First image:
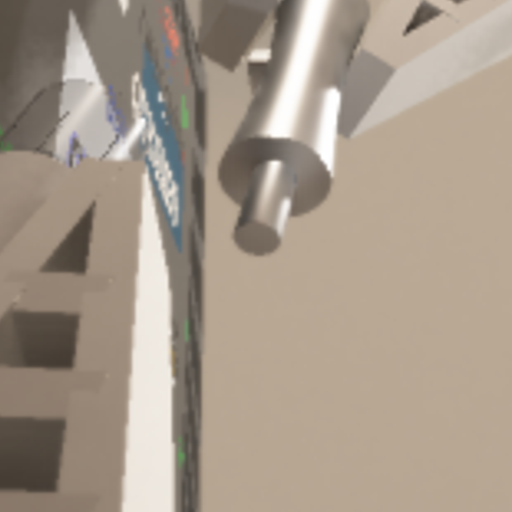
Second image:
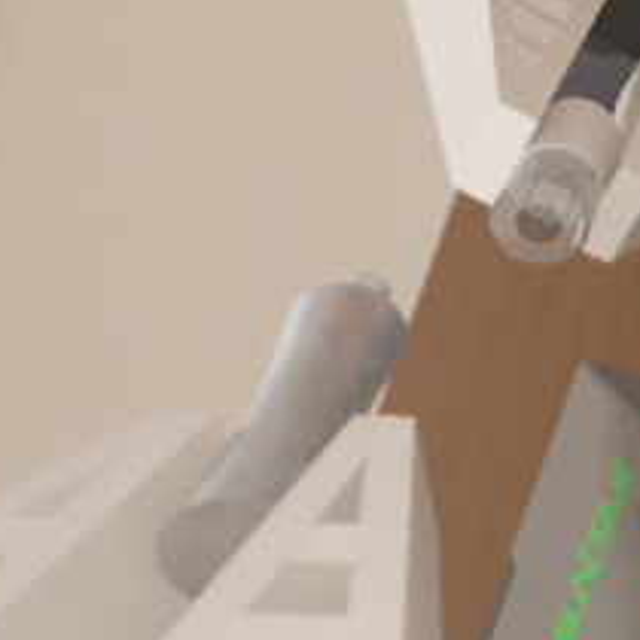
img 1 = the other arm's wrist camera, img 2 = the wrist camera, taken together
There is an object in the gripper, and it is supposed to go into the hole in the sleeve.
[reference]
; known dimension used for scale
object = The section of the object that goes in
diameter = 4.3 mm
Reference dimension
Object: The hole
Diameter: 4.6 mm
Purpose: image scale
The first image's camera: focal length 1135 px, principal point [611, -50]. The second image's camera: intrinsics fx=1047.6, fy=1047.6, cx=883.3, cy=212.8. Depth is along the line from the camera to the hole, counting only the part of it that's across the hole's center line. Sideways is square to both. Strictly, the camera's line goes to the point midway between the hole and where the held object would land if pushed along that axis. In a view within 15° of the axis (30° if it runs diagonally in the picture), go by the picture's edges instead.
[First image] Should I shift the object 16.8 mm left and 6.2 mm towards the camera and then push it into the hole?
Not yet. Tilt the object's back end 6.0° right, pivoting on its tip. Then make that move, and push it straight in.
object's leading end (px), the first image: [257, 239]
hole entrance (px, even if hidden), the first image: [90, 127]
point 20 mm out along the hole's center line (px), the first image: [179, 5]
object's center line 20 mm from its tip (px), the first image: [297, 99]
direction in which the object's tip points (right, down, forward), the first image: [0.05, 0.52, -0.85]
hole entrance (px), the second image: [539, 225]
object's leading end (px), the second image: [368, 288]
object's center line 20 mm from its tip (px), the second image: [311, 408]
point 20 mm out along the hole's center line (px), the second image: [491, 334]
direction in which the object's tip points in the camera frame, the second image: [-0.19, -0.45, 0.88]
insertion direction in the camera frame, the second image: [-0.09, -0.46, 0.89]
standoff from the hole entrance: 2.6 mm
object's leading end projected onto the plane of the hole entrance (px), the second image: [377, 275]
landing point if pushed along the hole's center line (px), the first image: [248, 259]
